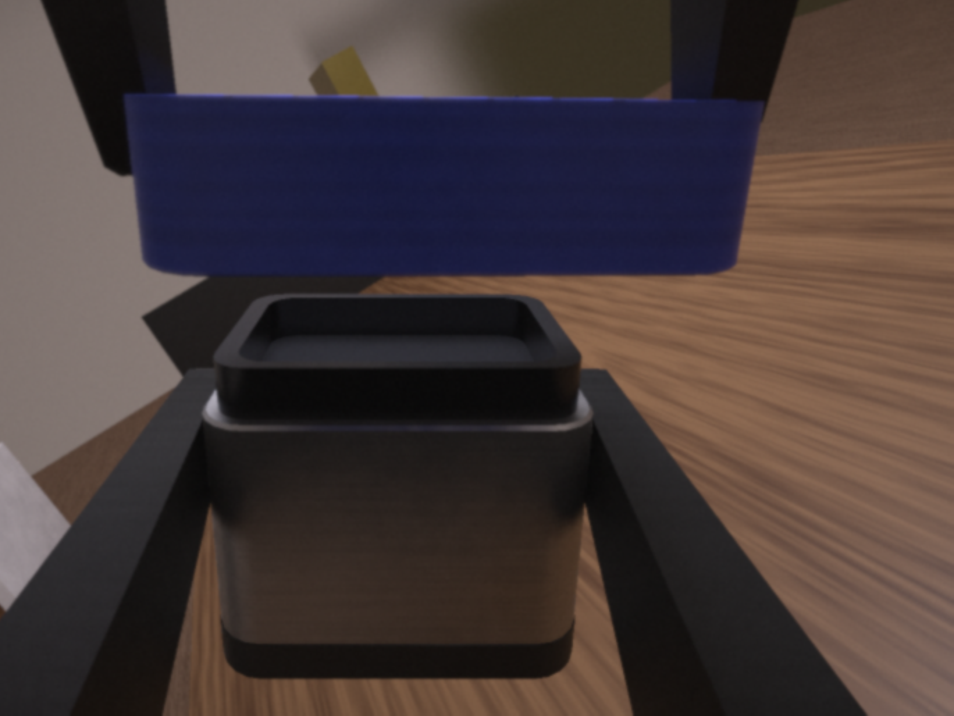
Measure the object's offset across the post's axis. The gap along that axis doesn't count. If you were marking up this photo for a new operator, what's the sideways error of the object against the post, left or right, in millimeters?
Right, 5 mm
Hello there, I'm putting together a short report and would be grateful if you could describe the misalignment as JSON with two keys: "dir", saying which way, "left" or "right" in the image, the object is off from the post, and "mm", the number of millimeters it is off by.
{"dir": "right", "mm": 5}
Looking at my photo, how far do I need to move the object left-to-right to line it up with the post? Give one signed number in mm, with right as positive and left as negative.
-5 mm
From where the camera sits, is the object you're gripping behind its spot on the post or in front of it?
In front
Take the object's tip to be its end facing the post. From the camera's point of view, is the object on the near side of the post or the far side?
The near side.
